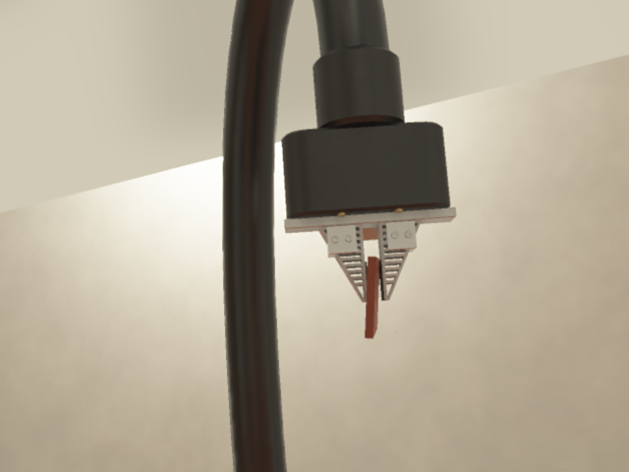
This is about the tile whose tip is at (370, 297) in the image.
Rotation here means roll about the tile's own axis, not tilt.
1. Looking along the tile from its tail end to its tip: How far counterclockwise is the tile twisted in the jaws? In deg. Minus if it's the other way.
7
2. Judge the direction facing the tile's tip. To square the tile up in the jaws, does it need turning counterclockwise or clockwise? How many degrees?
7° counterclockwise
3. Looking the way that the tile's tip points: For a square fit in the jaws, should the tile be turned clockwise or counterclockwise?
Clockwise
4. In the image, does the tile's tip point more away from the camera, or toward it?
Toward
